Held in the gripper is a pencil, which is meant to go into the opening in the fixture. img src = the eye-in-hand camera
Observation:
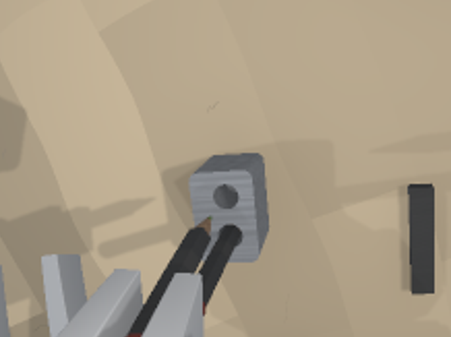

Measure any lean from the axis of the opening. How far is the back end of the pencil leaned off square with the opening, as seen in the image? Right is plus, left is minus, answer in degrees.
2.5°

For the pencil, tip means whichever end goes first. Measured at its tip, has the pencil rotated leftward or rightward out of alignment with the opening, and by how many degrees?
Leftward, 2.5°
